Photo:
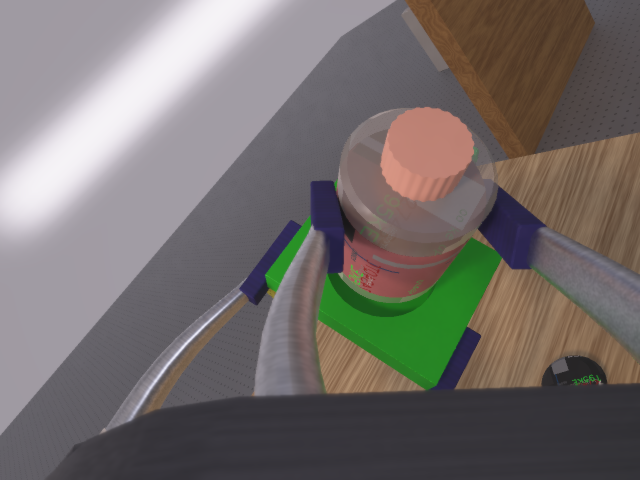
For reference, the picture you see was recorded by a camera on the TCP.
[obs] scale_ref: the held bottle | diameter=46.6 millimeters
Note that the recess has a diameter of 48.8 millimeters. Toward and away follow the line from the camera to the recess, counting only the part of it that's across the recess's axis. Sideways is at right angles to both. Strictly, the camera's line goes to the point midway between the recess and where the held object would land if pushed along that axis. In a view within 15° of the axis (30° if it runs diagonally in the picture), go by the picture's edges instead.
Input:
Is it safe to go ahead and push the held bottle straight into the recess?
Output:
Yes. It's lined up and straight, so guide it straight in.
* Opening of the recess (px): [382, 261]
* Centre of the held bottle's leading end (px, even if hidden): [387, 248]
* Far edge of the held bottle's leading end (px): [404, 206]
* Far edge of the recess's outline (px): [401, 215]
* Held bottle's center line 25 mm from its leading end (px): [398, 221]
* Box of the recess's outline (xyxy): [325, 211, 438, 317]
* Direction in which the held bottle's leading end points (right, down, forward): [-0.04, 0.43, 0.90]
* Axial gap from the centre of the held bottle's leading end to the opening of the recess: 12.6 mm
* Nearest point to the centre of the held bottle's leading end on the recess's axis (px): [387, 249]
